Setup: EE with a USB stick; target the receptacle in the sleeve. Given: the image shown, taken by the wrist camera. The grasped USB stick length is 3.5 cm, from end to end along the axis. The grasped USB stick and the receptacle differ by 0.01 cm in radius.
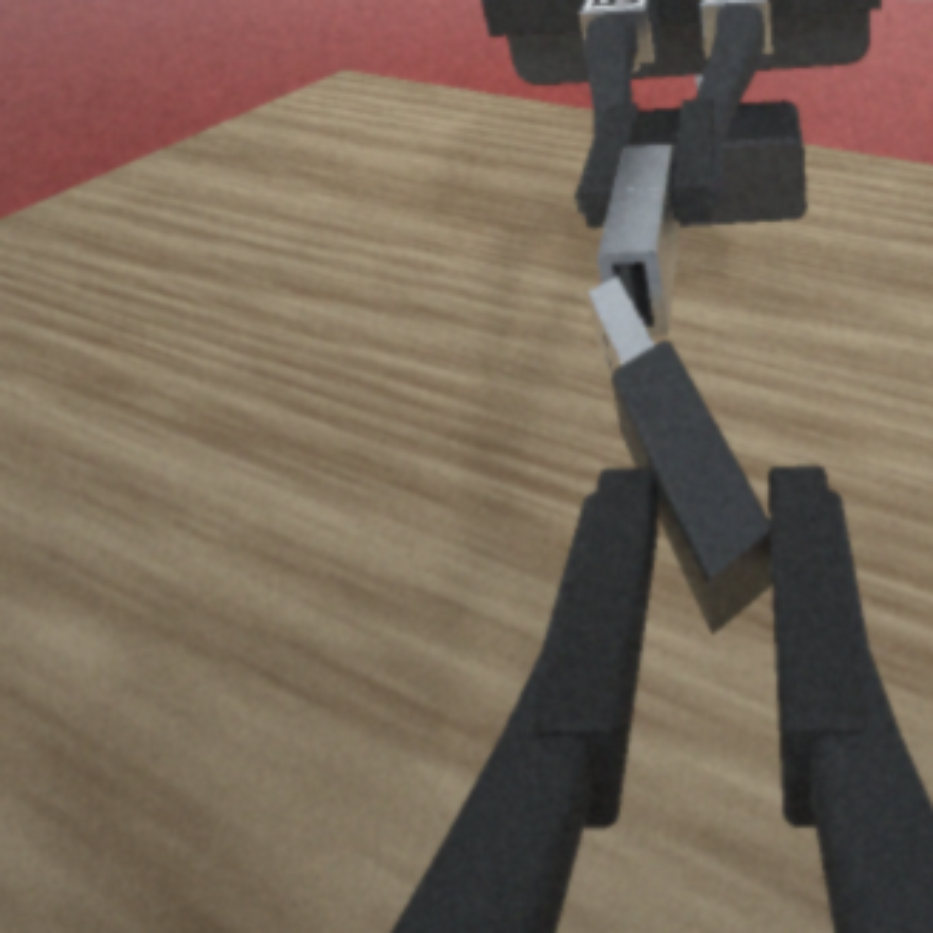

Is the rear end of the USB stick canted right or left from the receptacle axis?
right
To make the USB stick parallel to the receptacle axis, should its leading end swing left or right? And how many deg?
right, 33°
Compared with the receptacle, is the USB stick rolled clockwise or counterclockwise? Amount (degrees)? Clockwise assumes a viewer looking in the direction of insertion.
clockwise, 1°
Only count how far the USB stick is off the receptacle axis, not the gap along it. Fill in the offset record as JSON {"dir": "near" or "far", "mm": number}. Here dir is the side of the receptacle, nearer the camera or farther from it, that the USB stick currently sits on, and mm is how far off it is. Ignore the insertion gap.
{"dir": "far", "mm": 0.9}
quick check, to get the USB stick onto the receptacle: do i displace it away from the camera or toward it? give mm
toward the camera, 0.9 mm
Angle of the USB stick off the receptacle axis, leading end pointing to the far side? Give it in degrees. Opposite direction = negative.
-1
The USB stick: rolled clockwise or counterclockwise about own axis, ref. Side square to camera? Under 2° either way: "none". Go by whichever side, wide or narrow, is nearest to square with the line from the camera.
clockwise
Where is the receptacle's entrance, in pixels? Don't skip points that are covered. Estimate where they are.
x=633, y=296
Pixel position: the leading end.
x=606, y=309
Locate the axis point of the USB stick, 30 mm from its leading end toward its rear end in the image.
x=716, y=529
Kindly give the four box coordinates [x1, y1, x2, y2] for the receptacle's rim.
[611, 261, 655, 329]
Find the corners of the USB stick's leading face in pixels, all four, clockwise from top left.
x=586, y=290, x=617, y=274, x=625, y=327, x=596, y=343
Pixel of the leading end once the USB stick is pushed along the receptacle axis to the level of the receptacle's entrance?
x=609, y=297
